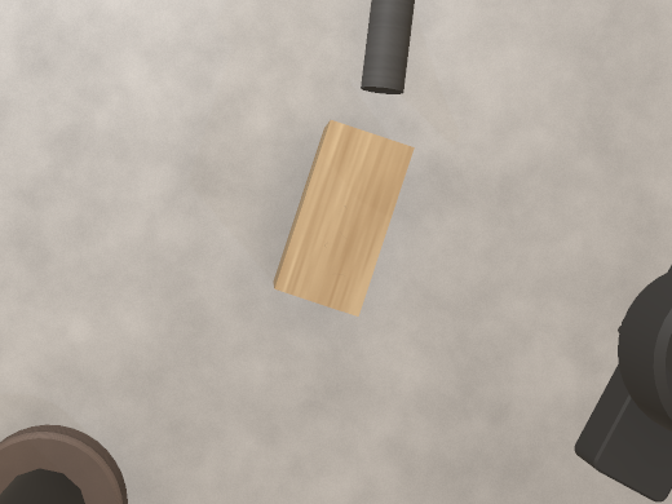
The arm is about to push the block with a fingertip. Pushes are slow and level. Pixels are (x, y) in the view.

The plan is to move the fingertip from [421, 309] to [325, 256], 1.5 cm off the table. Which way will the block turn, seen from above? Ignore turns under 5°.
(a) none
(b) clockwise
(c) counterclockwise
b
